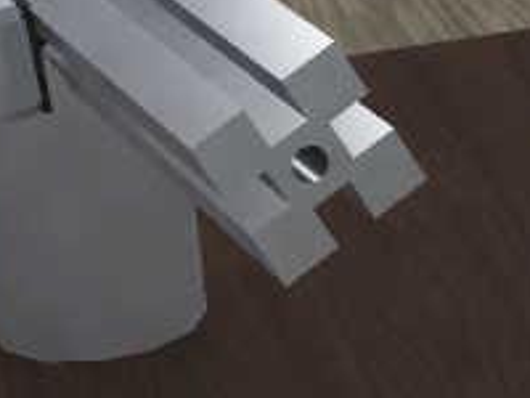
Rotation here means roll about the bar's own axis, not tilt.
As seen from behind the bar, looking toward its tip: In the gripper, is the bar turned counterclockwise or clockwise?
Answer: clockwise
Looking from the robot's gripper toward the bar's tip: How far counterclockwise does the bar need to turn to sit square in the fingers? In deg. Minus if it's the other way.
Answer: 22
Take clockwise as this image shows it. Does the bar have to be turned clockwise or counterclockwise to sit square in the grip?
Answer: clockwise
